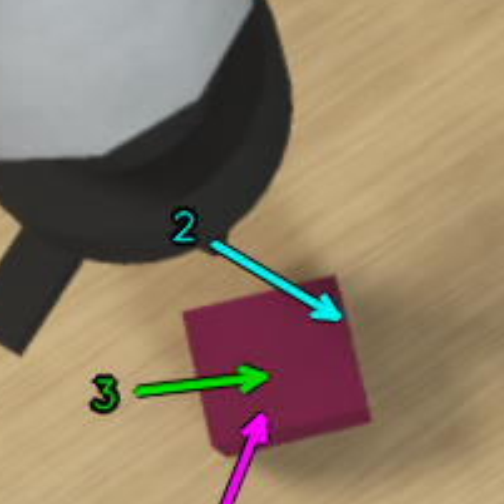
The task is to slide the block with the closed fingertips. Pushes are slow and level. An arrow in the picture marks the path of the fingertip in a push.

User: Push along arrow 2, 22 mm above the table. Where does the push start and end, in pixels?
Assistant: From [214, 244] to [336, 316]

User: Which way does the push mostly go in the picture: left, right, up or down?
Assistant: right

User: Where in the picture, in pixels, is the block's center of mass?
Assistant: [279, 368]

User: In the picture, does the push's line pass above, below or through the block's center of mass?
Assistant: Above it

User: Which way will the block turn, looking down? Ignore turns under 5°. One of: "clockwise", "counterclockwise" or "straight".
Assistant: clockwise
